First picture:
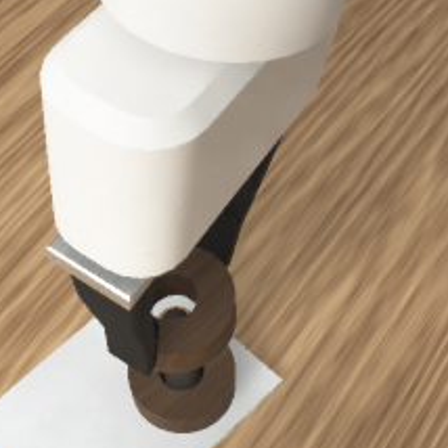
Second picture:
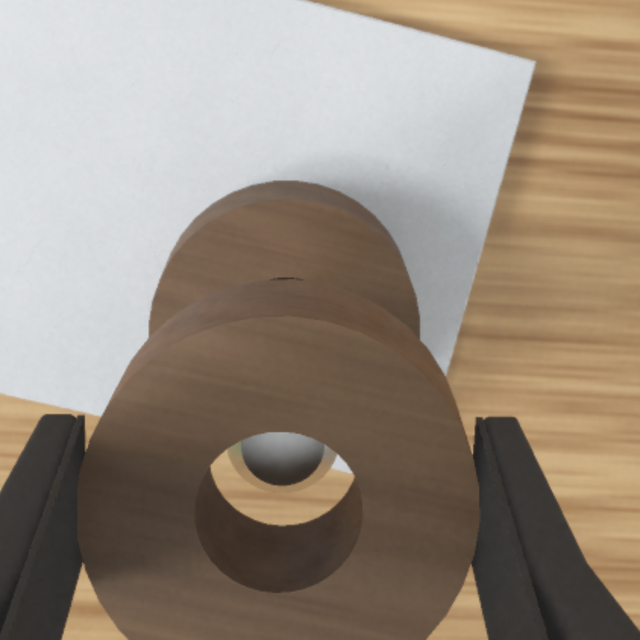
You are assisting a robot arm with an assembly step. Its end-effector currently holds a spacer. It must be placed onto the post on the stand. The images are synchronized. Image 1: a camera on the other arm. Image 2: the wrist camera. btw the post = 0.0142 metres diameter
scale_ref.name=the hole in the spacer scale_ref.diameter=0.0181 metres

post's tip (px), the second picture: [283, 446]
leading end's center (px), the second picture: [284, 453]
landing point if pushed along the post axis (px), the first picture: [175, 320]

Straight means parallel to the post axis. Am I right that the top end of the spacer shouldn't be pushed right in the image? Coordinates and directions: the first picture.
No
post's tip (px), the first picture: [175, 320]
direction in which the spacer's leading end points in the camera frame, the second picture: [-0.03, -0.10, 0.99]
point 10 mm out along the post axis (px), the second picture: [282, 487]
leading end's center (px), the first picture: [175, 317]

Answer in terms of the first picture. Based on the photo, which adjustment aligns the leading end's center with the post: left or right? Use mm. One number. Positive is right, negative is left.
0

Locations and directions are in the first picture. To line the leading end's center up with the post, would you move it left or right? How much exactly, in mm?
0 mm
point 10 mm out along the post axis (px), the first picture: [173, 306]
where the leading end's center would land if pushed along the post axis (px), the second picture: [284, 446]
